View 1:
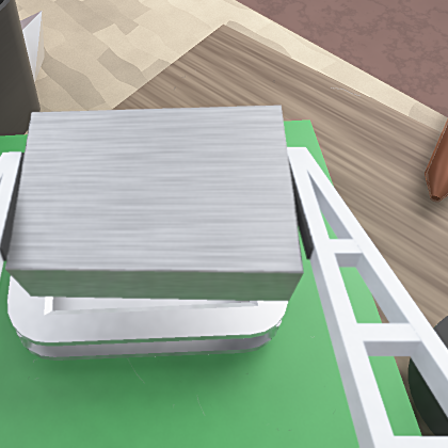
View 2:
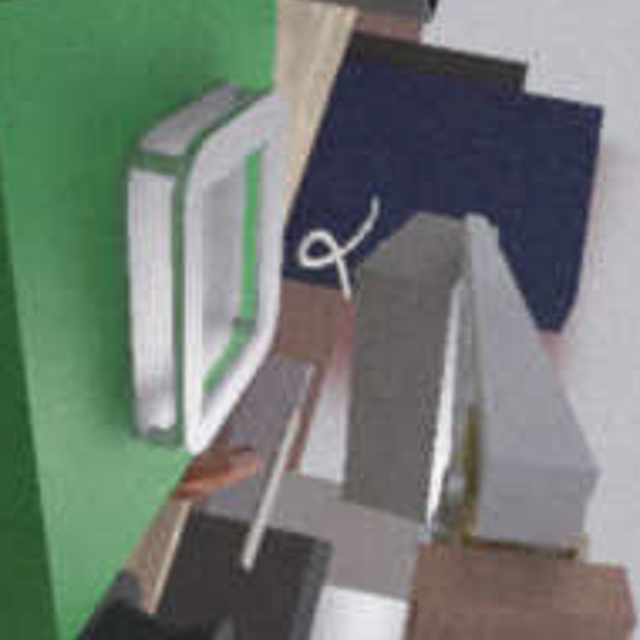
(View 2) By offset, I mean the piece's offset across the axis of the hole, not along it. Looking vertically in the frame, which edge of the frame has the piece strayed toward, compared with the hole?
The bottom edge
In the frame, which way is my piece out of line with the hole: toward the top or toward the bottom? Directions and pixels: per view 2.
bottom
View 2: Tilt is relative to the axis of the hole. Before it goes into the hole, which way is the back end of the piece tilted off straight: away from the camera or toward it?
The back end is tilted 10° toward the camera.
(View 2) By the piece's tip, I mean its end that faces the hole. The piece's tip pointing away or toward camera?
away
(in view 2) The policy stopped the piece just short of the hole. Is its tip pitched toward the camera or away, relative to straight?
Its tip is pitched away from the camera.
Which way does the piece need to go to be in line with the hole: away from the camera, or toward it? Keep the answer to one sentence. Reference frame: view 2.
It needs to go away from the camera.
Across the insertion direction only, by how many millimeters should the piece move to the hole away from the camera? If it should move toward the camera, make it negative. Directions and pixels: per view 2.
+13.0 mm
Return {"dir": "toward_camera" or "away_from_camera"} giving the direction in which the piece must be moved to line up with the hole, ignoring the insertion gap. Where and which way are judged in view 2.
{"dir": "away_from_camera"}
